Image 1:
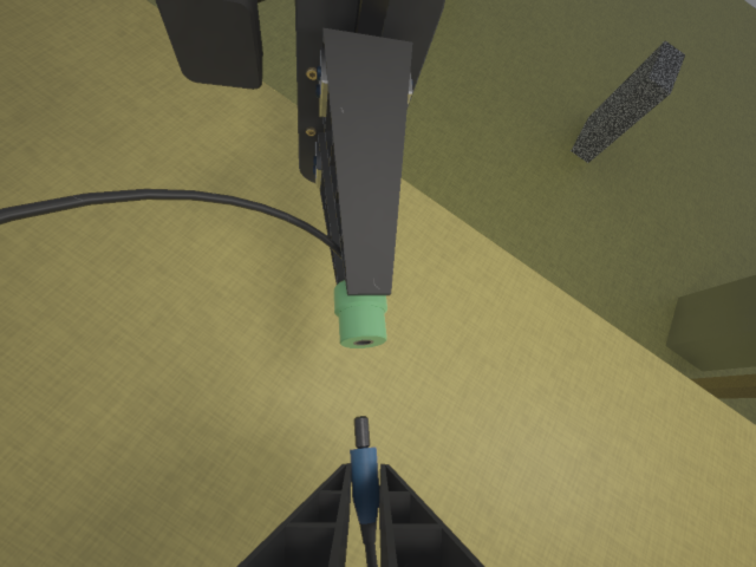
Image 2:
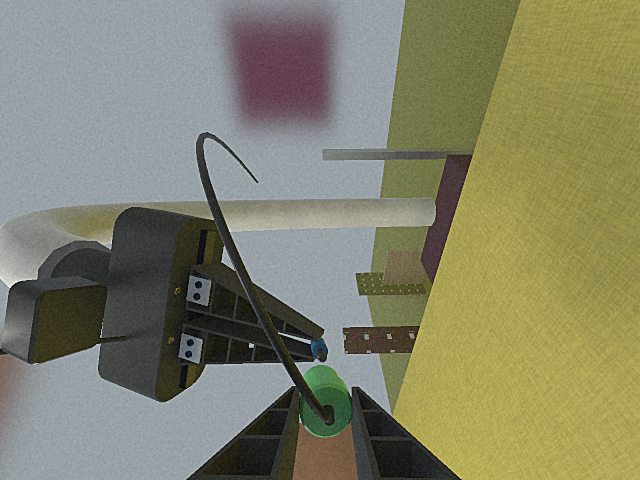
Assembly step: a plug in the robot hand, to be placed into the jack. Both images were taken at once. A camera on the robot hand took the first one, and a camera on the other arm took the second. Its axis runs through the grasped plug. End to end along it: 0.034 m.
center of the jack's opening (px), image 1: [363, 342]
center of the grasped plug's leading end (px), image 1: [360, 416]
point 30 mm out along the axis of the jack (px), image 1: [369, 423]
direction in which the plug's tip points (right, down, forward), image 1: [-0.09, -0.92, 0.38]
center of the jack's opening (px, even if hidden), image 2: [320, 384]
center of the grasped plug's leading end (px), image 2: [322, 358]
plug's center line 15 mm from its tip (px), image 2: [319, 349]
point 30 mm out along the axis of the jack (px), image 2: [314, 360]
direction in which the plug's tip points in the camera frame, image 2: [0.12, 0.00, -0.99]
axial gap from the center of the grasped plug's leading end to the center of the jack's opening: 27 mm
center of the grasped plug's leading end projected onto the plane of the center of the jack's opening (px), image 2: [329, 378]
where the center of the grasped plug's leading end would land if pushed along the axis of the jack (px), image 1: [356, 345]

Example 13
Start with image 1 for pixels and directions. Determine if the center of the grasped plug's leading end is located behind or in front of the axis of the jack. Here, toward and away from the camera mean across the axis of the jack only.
behind

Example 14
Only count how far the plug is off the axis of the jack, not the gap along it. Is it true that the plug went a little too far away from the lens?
Yes
